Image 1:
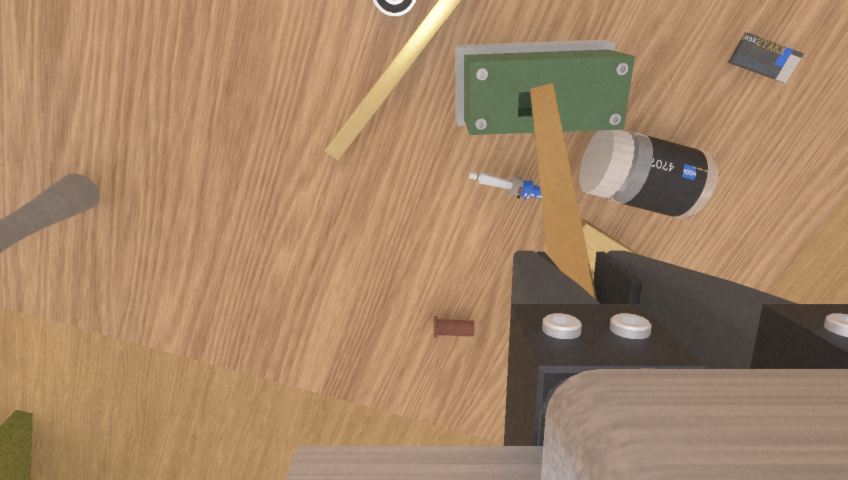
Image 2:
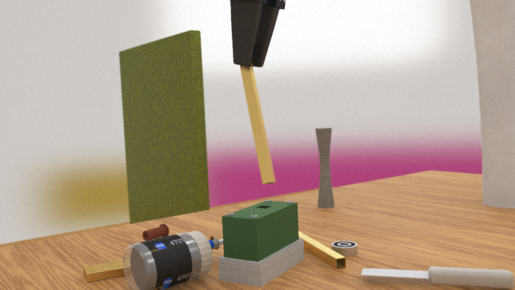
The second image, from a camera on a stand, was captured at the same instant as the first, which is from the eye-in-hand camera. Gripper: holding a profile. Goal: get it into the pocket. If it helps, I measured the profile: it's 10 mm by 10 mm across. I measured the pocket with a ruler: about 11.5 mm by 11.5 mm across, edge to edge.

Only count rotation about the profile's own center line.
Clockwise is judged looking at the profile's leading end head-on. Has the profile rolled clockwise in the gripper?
Yes
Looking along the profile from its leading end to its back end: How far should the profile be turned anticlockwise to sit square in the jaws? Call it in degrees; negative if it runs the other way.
17
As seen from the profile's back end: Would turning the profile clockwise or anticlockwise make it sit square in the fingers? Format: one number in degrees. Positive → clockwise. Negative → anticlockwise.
17
